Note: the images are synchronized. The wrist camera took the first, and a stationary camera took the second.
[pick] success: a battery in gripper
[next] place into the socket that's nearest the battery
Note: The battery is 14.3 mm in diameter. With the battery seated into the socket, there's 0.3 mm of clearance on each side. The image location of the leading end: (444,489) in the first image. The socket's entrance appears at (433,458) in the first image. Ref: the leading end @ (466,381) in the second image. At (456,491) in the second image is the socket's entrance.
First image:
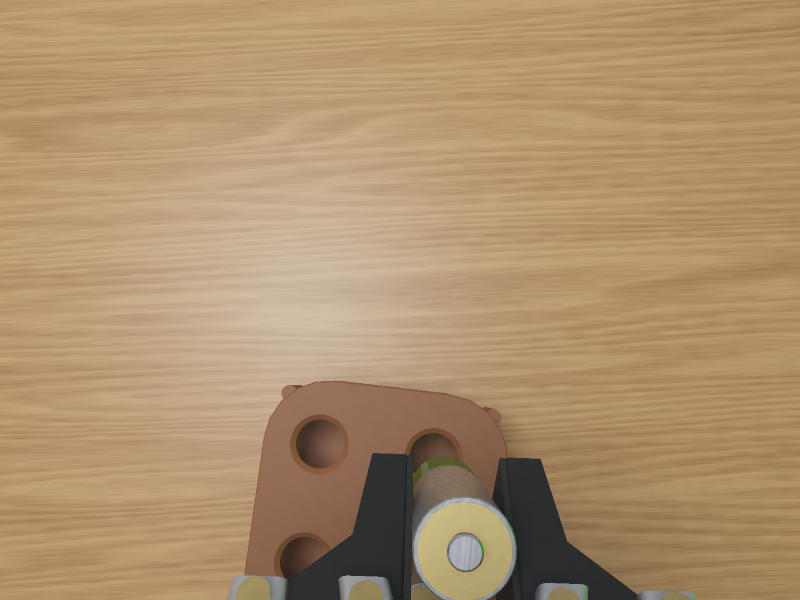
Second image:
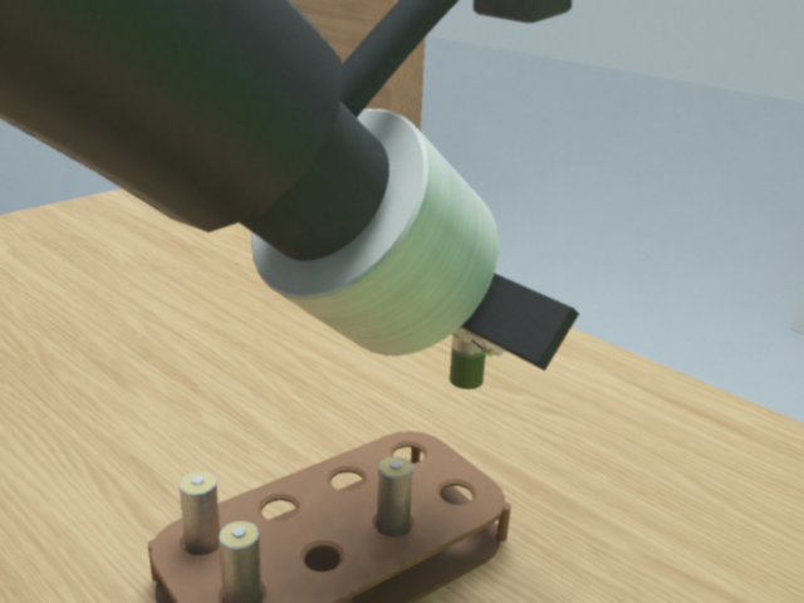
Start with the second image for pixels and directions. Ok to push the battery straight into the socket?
Yes. It's lined up and straight, so guide it straight in.
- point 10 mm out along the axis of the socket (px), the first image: (435,462)
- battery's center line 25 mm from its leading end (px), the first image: (452,513)
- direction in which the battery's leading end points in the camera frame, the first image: [0.01, 0.13, 0.99]
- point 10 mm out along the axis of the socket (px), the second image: (458,473)
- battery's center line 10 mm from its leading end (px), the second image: (467,360)
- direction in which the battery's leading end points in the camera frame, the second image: [-0.04, 0.90, 0.44]
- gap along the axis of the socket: 0.0577 m
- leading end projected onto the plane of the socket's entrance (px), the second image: (456,491)
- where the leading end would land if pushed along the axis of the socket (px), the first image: (433,458)
